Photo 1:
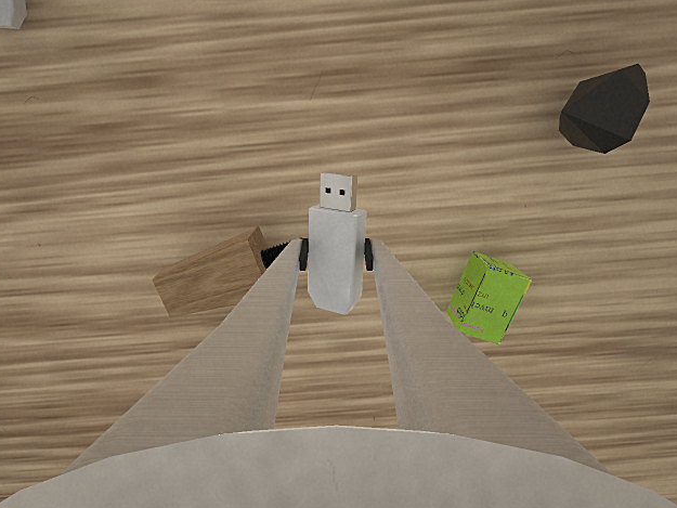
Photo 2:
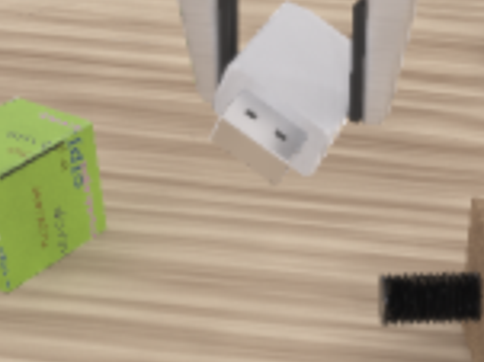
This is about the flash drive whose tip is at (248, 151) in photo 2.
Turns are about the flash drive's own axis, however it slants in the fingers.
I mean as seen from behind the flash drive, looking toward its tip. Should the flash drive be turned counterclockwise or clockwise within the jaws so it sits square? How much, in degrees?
clockwise, 28°
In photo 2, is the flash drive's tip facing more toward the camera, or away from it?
toward
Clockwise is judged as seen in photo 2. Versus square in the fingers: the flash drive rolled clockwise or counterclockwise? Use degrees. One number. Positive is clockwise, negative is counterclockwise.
28
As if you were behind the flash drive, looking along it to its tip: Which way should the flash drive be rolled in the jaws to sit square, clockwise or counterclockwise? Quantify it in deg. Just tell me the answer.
clockwise, 28°
